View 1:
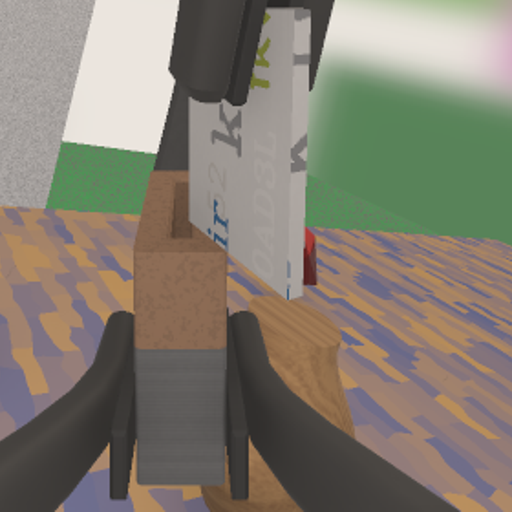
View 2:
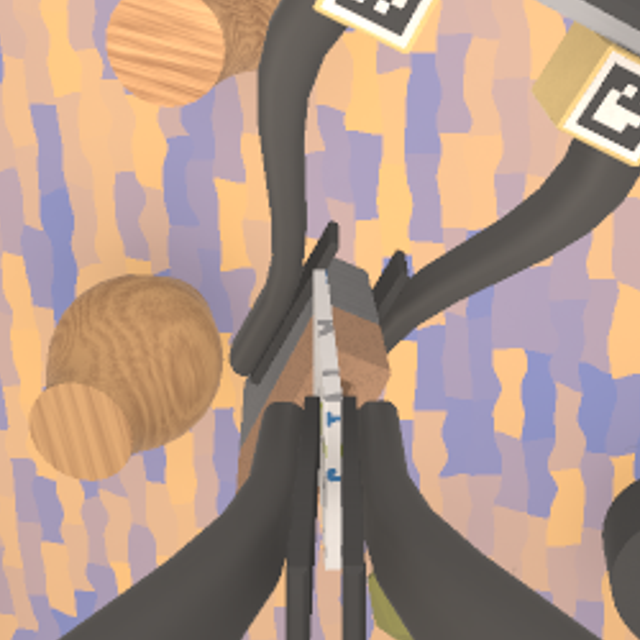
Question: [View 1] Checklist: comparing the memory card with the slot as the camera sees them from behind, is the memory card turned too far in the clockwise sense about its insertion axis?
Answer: No
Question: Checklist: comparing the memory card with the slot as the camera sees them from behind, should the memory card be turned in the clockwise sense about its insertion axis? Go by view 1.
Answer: Yes
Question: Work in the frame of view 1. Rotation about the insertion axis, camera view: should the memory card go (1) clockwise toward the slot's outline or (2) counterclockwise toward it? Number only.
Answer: 1
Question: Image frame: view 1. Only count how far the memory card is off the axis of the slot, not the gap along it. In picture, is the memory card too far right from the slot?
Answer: Yes
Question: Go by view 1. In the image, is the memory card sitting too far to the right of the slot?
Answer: Yes
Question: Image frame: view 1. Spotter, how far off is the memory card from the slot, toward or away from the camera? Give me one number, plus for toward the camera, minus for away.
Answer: +17.9 mm
